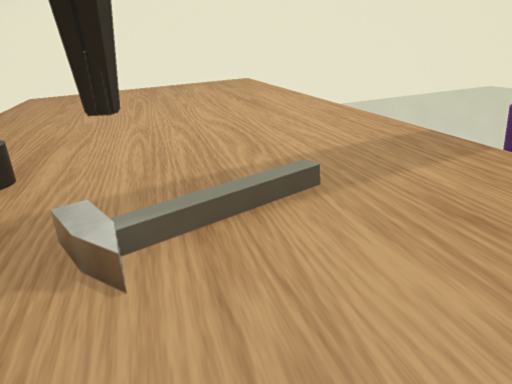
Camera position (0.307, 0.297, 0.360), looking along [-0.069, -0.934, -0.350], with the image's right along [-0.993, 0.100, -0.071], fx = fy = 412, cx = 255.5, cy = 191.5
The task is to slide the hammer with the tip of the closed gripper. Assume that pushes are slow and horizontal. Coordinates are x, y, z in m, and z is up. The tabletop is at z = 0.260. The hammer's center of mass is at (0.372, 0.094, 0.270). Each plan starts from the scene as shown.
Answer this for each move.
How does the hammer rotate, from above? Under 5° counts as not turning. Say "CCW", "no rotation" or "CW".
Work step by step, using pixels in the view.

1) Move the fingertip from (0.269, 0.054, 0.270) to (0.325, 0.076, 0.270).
Center of mass: (107, 233)
Path: (287, 188) to (197, 211)
The line of the push goes through the center of mass.
The fingertip meets that side 80° from head-on, so it slides along it, and the force ends up right of the center of mass.
That turns it counterclockwise.
Answer: CCW

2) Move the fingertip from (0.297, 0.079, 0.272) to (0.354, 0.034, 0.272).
Center of mass: (107, 233)
Path: (247, 204) to (156, 188)
Looking along the push, its line passes 0.058 m right of the center of mass.
Pushing on the right turns it counterclockwise.
Answer: CCW

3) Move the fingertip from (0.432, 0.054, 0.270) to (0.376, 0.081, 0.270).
Center of mass: (107, 233)
Path: (21, 215) to (105, 223)
Looking along the push, its line passes 0.010 m left of the center of mass.
Pushing on the left turns it clockwise.
Answer: CW
